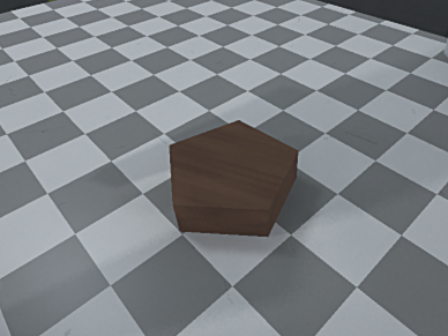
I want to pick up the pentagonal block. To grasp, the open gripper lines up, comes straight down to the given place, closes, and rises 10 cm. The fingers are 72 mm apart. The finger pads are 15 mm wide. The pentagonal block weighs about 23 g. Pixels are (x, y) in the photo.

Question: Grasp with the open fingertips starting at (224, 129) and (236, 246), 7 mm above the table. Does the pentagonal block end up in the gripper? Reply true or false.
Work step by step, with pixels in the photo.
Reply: Way in: clear.
The fingers overlap it by 10 mm from their tips.
Width at the pads: 56 mm
Once gripped, the pads press on it about 20° from head-on.
Weight: about 23 g
Center of mass: (231, 176), 1 mm horizontally from the middle of where it's gripped
The pads can hold that.
Answer: true
